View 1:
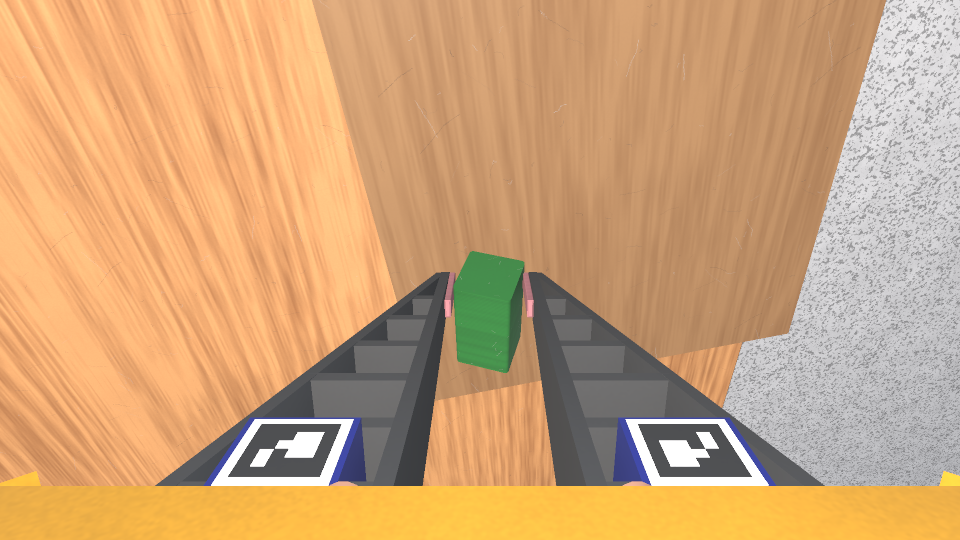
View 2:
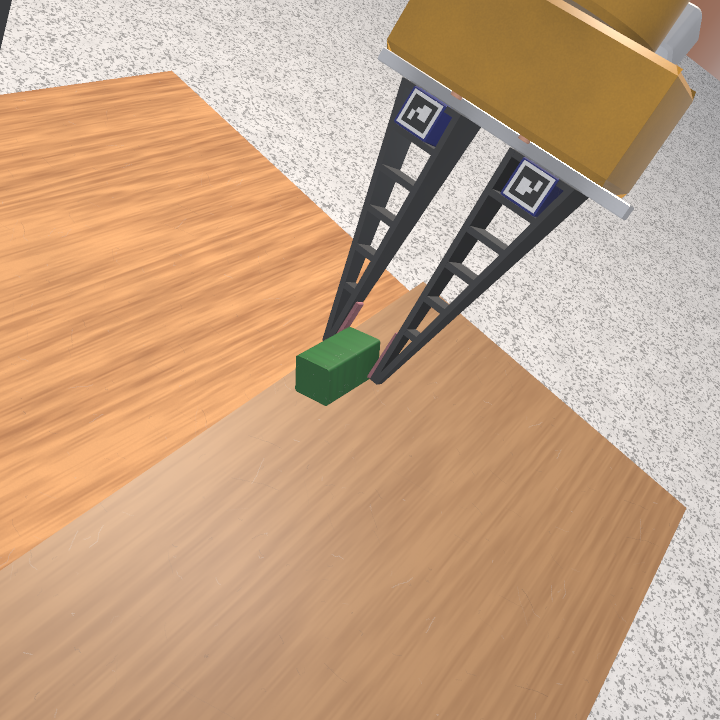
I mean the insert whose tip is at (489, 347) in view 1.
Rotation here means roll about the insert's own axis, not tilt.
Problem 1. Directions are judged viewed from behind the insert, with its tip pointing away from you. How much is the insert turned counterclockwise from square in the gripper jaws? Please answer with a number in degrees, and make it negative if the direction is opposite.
-16.9
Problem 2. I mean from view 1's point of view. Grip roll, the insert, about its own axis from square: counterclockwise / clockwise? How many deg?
16.9 degrees clockwise
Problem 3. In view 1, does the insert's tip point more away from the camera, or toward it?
away
